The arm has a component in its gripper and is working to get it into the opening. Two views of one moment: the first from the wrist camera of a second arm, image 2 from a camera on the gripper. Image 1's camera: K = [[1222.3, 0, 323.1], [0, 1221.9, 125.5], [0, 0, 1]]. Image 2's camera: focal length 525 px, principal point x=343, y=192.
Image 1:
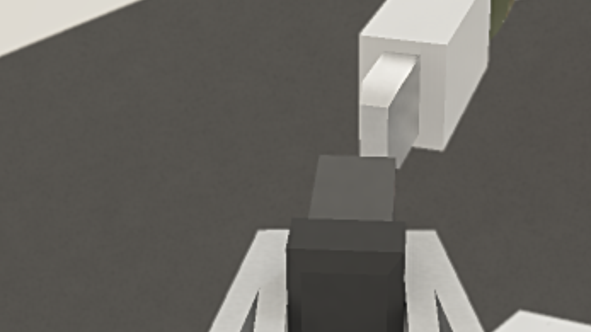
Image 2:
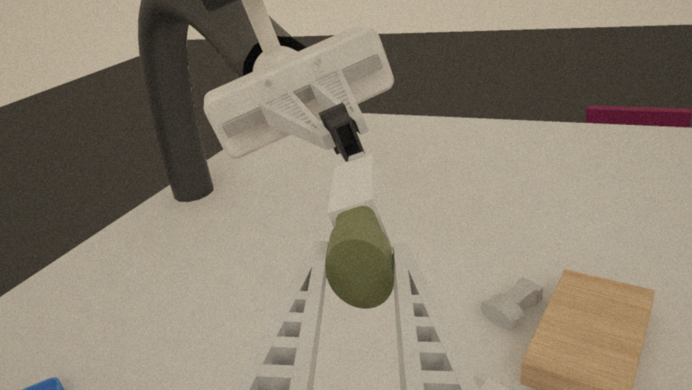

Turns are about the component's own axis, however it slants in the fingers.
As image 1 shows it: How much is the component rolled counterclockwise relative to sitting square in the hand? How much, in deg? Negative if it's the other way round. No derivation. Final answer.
-22

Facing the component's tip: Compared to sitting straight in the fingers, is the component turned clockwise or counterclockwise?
clockwise

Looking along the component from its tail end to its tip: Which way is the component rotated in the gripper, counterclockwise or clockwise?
counterclockwise

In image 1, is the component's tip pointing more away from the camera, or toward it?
toward

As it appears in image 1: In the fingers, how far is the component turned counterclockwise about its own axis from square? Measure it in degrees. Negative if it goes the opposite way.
-22
